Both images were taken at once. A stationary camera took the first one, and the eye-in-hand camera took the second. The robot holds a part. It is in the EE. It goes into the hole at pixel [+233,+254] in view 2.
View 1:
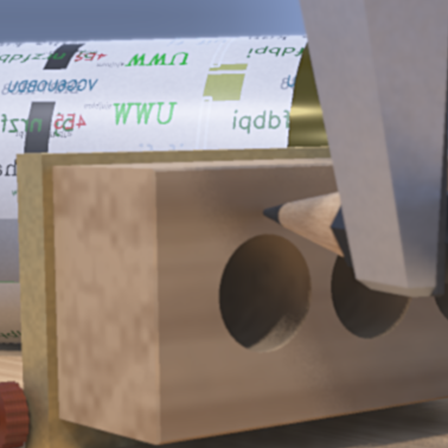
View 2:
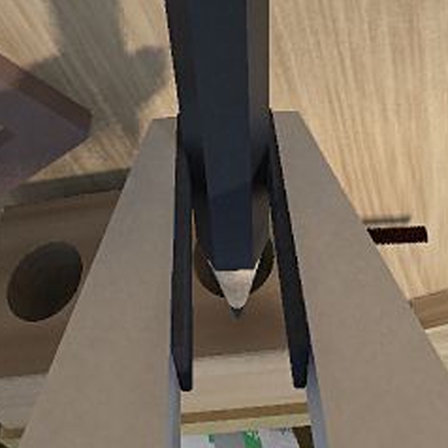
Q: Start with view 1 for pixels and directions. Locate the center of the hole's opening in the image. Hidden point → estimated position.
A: (266, 293)
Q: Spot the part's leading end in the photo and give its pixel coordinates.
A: (266, 212)
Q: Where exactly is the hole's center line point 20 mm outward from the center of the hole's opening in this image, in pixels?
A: (368, 305)
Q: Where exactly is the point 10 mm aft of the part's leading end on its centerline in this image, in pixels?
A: (306, 217)
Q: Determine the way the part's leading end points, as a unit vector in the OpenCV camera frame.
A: [-0.49, -0.12, 0.86]
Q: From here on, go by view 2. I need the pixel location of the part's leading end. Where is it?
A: (237, 314)
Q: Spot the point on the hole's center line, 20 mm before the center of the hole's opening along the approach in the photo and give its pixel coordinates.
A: (212, 195)
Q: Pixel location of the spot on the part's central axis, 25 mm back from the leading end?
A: (232, 233)
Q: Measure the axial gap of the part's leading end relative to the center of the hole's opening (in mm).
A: 0.2
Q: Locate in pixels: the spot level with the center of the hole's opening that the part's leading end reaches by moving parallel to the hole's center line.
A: (238, 315)
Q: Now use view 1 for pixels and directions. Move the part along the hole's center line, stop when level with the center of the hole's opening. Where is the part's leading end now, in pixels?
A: (265, 212)
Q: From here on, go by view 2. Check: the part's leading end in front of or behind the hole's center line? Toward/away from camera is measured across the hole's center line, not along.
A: in front
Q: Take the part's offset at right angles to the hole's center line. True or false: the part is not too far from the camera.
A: True
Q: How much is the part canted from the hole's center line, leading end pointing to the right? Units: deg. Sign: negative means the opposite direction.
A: -8
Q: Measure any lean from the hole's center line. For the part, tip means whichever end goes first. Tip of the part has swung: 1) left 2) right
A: 1
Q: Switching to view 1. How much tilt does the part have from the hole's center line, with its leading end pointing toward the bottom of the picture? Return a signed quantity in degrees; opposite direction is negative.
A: -2
